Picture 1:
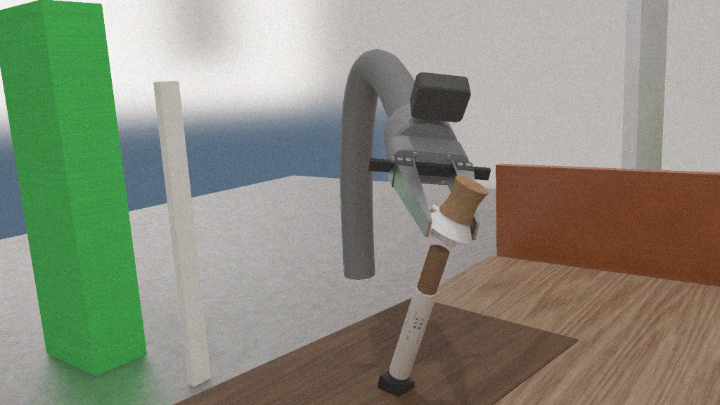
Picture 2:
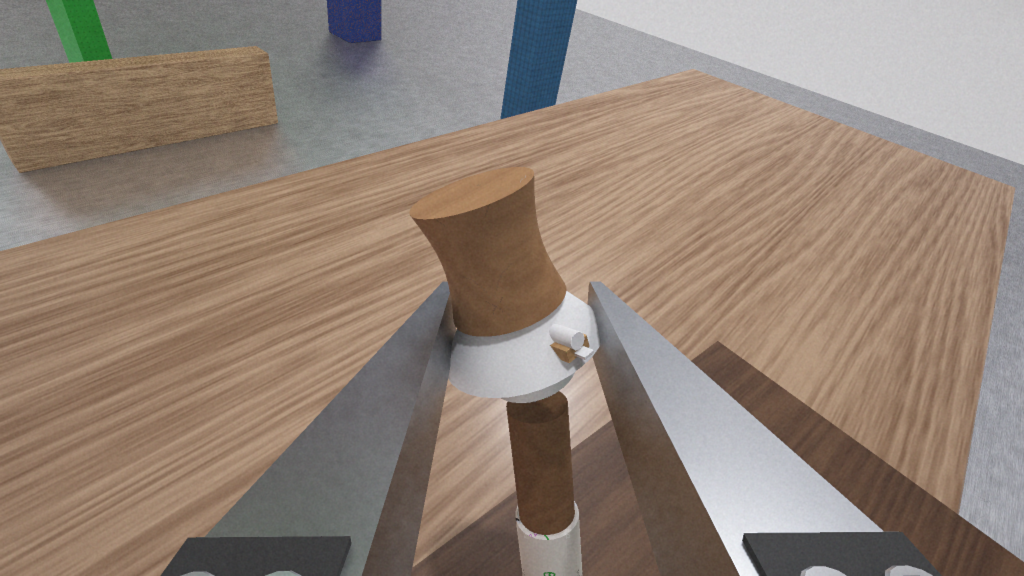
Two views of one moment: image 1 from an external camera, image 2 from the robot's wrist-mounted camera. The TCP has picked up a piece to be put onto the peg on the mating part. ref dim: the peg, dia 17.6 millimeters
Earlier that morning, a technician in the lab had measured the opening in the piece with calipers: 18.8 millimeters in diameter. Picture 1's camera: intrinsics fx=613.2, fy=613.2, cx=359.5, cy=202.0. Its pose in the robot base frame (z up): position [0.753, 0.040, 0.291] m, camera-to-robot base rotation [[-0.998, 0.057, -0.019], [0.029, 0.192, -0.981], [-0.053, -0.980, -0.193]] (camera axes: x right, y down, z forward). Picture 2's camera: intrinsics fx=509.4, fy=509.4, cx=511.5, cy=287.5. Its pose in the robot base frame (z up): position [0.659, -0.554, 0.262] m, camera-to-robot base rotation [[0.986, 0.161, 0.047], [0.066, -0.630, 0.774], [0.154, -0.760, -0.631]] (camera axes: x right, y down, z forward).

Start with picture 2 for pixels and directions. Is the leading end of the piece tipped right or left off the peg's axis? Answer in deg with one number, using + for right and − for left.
+11
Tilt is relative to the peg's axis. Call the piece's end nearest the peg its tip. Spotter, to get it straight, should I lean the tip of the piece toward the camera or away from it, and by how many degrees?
Toward the camera, 4°
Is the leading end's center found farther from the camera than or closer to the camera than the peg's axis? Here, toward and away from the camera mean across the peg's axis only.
closer
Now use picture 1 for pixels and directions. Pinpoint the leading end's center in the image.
(442, 239)
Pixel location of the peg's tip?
(439, 250)
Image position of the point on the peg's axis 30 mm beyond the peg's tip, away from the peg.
(449, 220)
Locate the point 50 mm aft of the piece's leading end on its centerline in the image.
(470, 188)
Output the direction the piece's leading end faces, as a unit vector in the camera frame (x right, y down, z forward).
[-0.40, 0.85, 0.34]
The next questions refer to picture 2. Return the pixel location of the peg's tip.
(536, 404)
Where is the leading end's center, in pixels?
(533, 373)
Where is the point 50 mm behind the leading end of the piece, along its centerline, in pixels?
(476, 205)
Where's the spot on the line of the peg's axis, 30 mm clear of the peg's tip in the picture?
(528, 308)
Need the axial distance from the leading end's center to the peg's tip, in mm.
10.7 mm
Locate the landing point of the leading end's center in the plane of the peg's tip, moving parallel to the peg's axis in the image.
(536, 405)
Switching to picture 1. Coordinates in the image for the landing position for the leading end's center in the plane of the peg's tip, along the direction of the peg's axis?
(439, 249)
